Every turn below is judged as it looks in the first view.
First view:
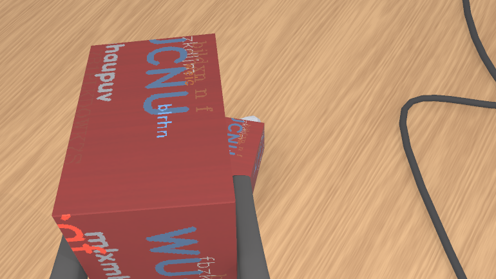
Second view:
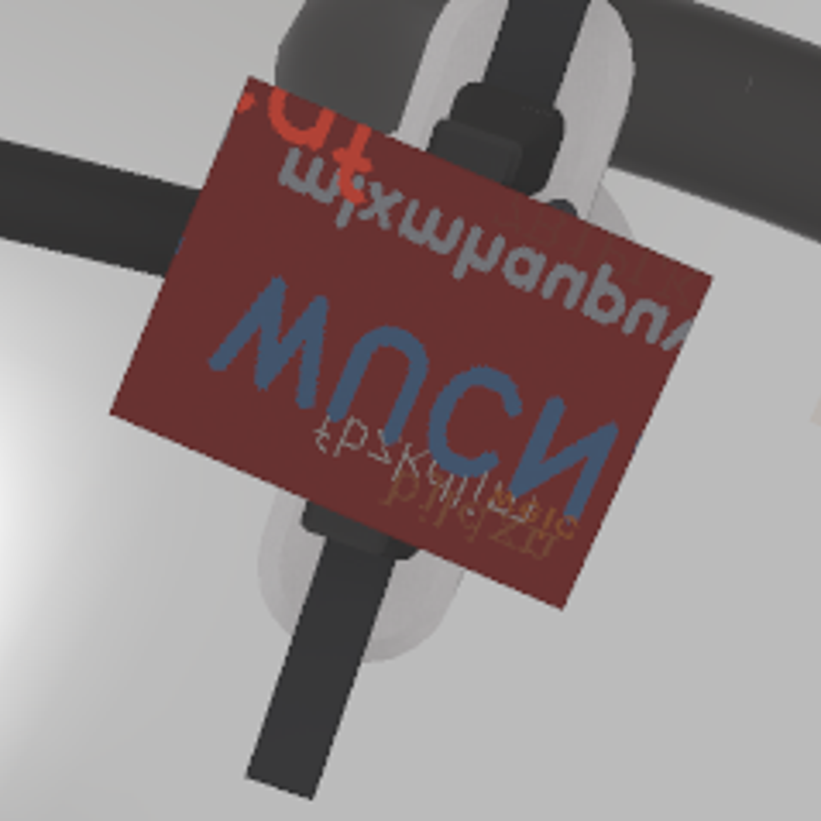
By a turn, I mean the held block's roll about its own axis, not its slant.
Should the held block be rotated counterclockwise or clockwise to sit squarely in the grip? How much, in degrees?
Clockwise, 5°

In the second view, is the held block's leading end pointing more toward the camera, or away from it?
Toward

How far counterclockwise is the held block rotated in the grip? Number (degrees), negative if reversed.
5
